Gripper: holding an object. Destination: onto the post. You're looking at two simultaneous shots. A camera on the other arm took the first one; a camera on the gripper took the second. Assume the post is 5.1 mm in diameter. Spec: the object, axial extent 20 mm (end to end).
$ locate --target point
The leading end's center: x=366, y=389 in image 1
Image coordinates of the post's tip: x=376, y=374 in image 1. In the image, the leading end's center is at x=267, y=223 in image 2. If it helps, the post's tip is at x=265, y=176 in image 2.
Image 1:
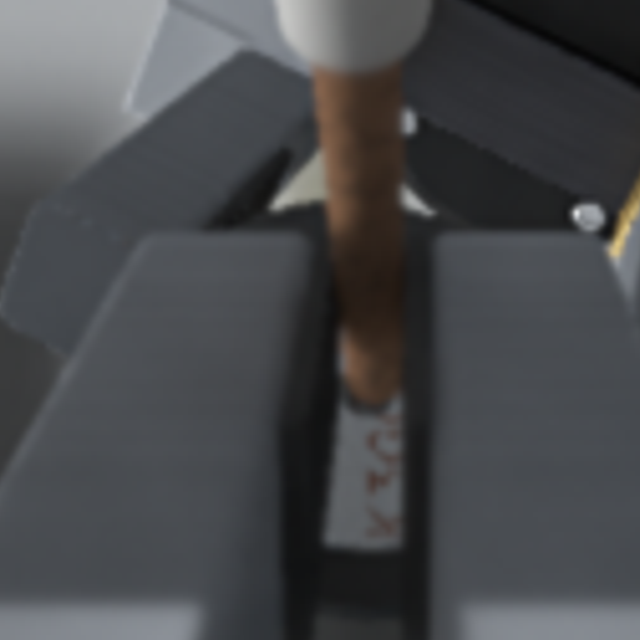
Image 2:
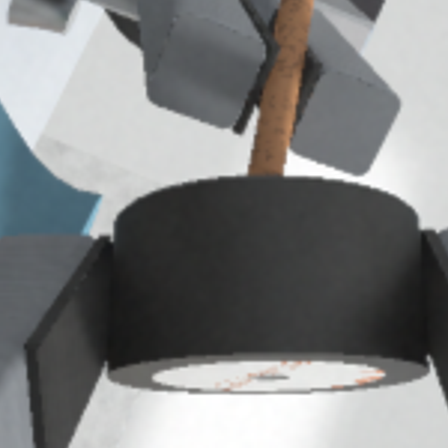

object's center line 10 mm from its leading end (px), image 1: x=347, y=431
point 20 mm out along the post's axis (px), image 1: x=381, y=450
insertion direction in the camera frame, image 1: [0.00, -0.50, -0.87]
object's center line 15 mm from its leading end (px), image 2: x=268, y=336
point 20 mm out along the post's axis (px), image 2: x=239, y=314
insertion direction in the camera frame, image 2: [0.14, -0.88, 0.46]
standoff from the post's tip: 7.3 mm
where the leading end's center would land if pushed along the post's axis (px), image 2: x=276, y=174
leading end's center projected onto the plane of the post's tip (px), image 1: x=364, y=358

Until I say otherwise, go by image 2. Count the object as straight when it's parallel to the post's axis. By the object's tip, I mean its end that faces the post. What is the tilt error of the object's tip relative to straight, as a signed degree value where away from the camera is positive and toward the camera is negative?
-6.9°

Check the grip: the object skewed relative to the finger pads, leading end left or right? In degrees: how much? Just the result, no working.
0.0°

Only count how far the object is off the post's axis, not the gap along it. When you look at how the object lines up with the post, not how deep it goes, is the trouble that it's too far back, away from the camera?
No

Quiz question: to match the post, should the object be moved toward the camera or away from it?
Away from it

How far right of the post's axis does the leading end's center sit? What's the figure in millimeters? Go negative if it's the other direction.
1.5

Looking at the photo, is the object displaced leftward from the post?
No

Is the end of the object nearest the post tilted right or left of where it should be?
left

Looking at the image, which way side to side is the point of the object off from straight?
Left
